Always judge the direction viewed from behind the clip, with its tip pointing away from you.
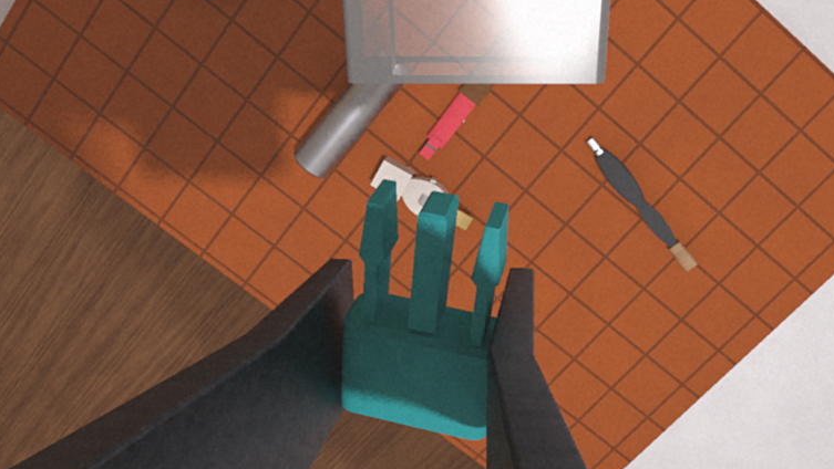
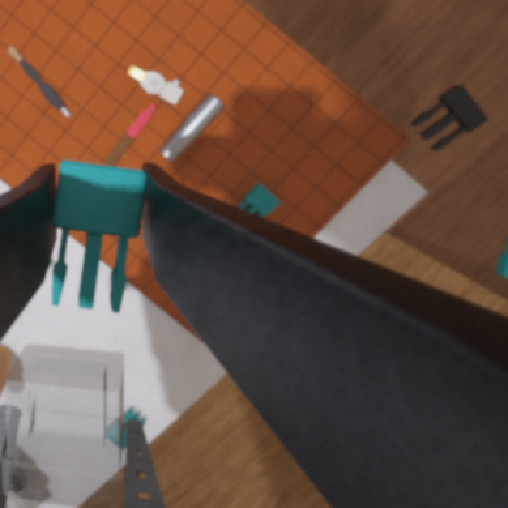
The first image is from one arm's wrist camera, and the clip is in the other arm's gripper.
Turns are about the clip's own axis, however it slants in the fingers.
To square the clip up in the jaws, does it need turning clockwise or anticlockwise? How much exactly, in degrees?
4° clockwise
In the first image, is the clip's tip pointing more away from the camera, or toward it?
Toward
